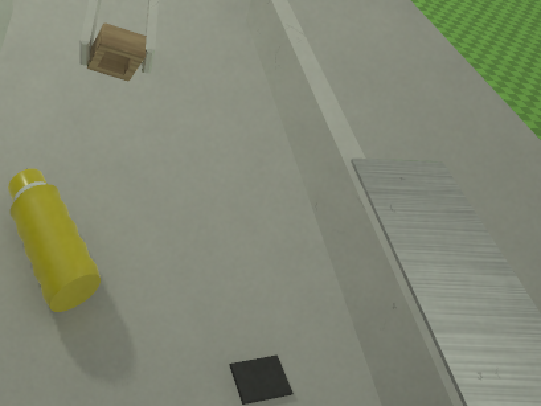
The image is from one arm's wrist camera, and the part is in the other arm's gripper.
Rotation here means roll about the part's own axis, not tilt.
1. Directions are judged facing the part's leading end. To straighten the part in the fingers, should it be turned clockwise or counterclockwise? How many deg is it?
counterclockwise, 16°
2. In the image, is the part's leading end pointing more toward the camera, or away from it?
toward
